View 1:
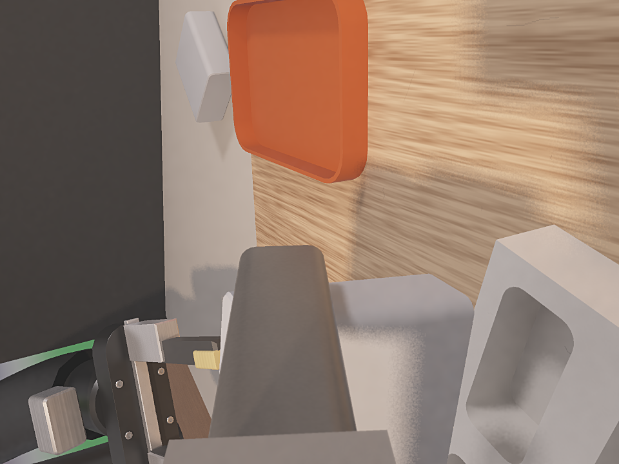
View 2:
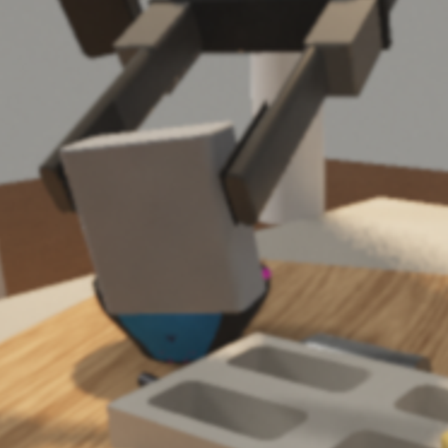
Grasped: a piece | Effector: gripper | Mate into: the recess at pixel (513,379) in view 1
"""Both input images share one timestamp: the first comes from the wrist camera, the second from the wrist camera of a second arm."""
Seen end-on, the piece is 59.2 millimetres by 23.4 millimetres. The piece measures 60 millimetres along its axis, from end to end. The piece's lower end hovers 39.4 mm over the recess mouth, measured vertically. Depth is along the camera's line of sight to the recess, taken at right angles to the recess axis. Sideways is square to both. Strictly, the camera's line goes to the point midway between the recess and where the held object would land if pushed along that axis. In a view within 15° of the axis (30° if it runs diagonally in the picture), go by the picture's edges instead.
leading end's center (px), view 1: (434, 380)
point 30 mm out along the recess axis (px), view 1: (444, 407)
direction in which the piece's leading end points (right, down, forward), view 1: [0.91, -0.04, 0.42]
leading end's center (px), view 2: (186, 301)
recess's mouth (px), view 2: (226, 408)
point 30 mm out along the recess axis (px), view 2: (221, 334)
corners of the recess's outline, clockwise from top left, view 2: (139, 402), (189, 377), (316, 414), (270, 444)
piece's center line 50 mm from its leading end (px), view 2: (152, 166)
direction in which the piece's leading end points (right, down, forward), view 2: [0.15, 0.88, 0.45]
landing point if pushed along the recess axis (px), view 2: (194, 397)
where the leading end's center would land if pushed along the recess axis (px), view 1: (530, 342)
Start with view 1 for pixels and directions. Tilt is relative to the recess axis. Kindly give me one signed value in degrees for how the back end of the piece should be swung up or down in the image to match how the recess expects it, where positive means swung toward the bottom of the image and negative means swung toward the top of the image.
+8°
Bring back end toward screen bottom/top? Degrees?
Toward screen bottom, 8°
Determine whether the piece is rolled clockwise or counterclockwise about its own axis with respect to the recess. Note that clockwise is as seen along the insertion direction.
counterclockwise
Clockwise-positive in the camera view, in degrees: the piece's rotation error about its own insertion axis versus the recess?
-14°
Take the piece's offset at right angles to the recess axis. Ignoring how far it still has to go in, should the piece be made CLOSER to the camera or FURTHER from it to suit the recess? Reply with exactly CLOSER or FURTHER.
FURTHER
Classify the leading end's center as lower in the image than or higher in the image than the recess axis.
higher
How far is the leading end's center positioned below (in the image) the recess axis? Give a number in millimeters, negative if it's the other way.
-8.3
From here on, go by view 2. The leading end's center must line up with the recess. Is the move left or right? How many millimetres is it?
right, 11.9 mm
